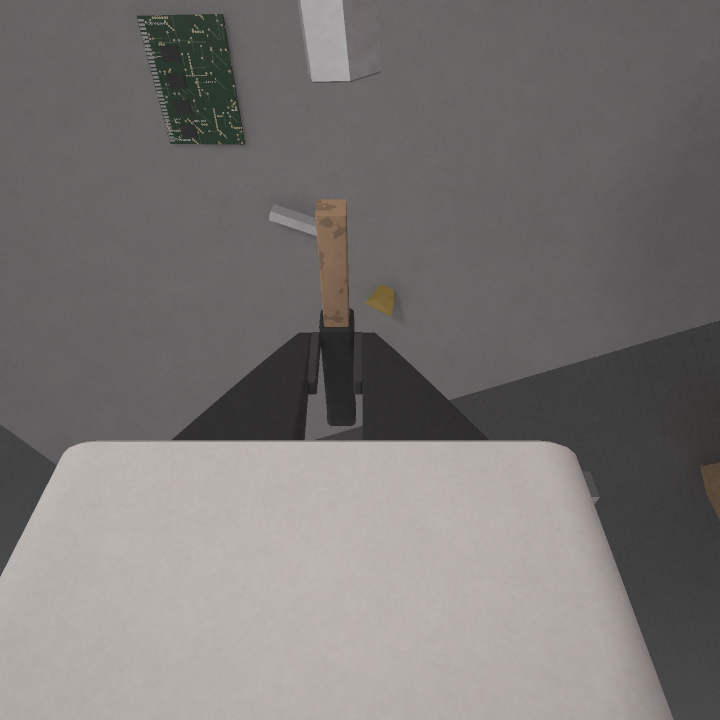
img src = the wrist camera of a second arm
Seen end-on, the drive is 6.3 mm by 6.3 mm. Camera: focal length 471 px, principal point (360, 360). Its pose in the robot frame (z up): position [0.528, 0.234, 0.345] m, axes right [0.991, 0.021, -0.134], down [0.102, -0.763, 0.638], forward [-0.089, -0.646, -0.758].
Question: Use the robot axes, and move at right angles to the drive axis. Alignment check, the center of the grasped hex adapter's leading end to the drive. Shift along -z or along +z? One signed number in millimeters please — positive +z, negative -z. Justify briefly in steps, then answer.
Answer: Move right ≈ -3.3 mm, along [0.98, 0.03, -0.18]
Move to the far side ≈ 1.4 mm, along [-0.18, 0.15, -0.97]
z: -3.3 × -0.18 + 1.4 × -0.97 = -0.8 mm
So: -0.8

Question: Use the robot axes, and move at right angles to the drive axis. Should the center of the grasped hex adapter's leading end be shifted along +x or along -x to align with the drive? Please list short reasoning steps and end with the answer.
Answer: Move right ≈ -3.3 mm, along [0.98, 0.03, -0.18]
Move to the far side ≈ 1.4 mm, along [-0.18, 0.15, -0.97]
x: -3.3 × 0.98 + 1.4 × -0.18 = -3.5 mm
So: -x

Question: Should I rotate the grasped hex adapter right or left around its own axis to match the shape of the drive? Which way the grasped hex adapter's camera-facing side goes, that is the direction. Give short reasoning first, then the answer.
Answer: Across its leading end, its midline runs from (310, 75) to (379, 73)
Matched to the drive, that would run from (307, 78) to (381, 70)
So it's rolled about 20° left
So: right

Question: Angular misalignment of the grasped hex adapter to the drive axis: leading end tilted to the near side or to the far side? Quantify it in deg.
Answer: near side, 6°

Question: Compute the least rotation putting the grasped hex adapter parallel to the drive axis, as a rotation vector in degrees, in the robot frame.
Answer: [5, 1, -6]

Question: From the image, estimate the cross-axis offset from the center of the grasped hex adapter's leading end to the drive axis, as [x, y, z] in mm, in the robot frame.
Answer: [-3.5, 0.1, -0.7]

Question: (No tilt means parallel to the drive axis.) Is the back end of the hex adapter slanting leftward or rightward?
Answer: It slants leftward.

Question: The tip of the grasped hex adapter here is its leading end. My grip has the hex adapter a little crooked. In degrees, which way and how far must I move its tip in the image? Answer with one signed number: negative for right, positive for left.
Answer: 5°

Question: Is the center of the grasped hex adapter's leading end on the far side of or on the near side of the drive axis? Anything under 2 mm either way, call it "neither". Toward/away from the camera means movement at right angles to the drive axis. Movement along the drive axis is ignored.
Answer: neither

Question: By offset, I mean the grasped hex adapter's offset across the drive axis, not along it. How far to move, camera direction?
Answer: 1.4 mm away from the camera.

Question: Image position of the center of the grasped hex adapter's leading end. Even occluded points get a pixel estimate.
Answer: (344, 74)

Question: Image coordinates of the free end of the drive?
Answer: (331, 207)

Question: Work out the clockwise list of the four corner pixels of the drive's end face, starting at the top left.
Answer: (316, 199), (346, 199), (346, 216), (314, 216)

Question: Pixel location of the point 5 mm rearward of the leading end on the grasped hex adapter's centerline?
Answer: (340, 37)

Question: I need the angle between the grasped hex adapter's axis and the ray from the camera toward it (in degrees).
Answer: 79°

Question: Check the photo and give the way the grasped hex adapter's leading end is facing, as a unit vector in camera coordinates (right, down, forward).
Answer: [0.10, 0.73, 0.68]

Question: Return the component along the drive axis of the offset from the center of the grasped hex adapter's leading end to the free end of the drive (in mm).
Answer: 25.1 mm

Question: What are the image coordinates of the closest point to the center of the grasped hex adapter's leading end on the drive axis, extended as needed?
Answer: (324, 71)

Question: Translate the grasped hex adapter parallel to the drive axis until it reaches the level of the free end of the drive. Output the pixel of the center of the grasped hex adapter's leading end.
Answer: (347, 210)
